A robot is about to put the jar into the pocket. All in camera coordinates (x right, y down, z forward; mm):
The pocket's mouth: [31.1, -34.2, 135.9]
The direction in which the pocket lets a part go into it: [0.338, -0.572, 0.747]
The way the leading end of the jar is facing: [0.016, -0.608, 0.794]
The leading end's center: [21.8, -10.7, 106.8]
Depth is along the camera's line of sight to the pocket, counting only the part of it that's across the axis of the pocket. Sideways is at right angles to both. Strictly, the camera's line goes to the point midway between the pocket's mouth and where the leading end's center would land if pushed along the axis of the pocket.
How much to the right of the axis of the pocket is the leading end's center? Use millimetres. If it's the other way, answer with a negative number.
4

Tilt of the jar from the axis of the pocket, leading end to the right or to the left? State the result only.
Left

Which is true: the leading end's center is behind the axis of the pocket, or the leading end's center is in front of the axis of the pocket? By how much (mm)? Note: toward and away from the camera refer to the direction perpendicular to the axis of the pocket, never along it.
0 mm
